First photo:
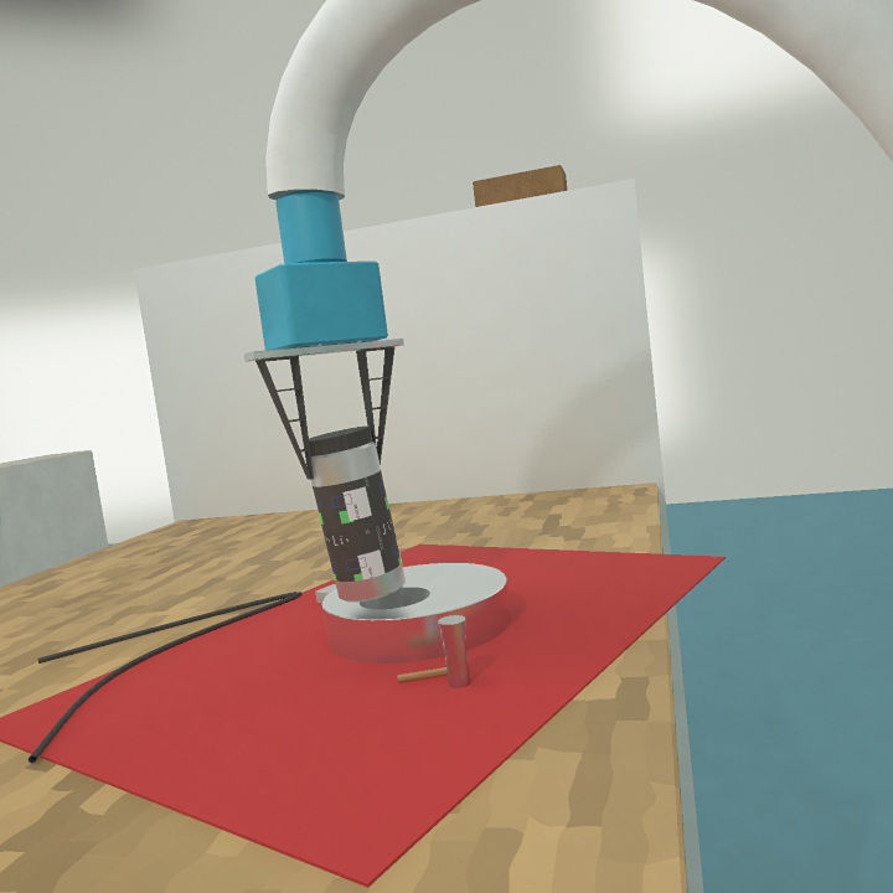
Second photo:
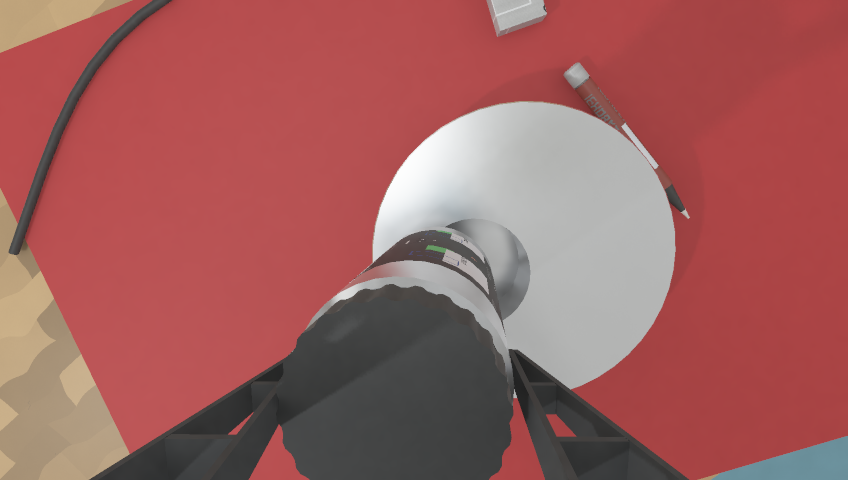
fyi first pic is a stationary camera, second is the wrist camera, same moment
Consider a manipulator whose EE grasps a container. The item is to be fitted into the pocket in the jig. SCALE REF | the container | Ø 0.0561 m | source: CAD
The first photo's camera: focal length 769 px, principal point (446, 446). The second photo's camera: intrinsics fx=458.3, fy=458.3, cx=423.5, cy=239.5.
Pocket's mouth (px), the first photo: (394, 597)
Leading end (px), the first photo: (372, 590)
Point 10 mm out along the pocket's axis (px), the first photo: (393, 586)
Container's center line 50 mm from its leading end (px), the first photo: (359, 531)
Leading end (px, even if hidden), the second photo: (436, 281)
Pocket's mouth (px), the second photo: (473, 274)
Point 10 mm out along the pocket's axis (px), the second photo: (475, 279)
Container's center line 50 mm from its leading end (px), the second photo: (427, 309)
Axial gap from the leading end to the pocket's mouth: 12.1 mm
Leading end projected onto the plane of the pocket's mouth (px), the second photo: (436, 275)
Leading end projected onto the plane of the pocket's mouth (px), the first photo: (374, 604)

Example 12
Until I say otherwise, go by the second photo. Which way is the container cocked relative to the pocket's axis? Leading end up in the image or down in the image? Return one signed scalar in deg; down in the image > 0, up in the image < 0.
1

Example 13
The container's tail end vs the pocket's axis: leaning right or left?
Left

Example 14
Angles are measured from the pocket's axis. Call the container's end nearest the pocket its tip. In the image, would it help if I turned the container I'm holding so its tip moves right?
No

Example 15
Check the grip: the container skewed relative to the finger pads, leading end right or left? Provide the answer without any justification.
Right
